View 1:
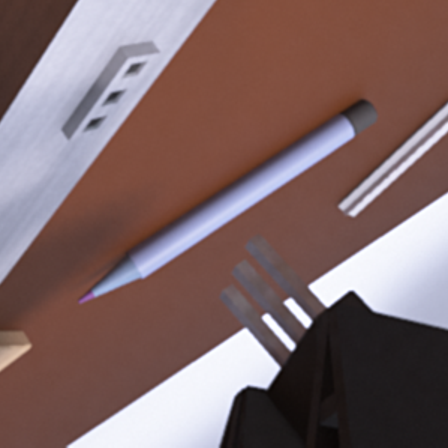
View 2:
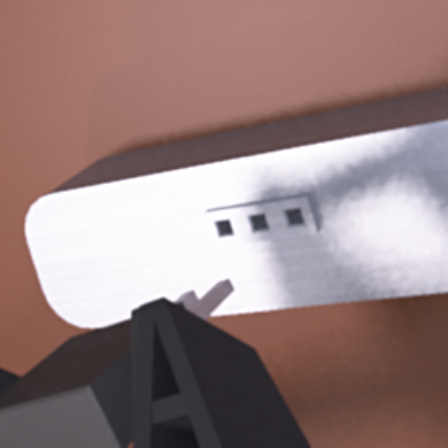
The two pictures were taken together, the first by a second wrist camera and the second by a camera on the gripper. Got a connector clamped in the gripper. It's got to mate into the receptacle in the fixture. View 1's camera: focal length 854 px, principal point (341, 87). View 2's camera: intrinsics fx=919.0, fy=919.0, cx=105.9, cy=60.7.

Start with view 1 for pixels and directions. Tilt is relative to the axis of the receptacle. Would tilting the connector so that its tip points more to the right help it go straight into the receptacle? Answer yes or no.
yes

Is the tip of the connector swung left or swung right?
It's swung left.

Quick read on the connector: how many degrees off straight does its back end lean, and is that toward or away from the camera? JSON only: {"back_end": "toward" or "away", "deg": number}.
{"back_end": "toward", "deg": 6}

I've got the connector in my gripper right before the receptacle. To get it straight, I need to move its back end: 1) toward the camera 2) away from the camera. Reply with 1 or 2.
2
